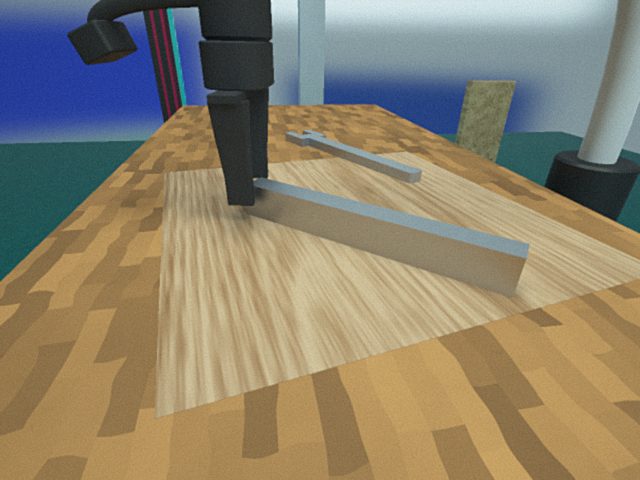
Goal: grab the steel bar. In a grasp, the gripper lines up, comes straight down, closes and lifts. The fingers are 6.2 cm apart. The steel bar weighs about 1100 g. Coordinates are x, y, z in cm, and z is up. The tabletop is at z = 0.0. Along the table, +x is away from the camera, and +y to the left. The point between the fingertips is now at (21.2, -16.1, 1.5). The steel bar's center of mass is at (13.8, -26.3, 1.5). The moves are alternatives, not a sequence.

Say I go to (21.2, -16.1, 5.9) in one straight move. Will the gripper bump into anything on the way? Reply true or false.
false

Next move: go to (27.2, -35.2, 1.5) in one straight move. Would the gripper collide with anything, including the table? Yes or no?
Yes

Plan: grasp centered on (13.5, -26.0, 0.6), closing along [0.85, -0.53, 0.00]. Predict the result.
It's held firmly, and lifts cleanly.
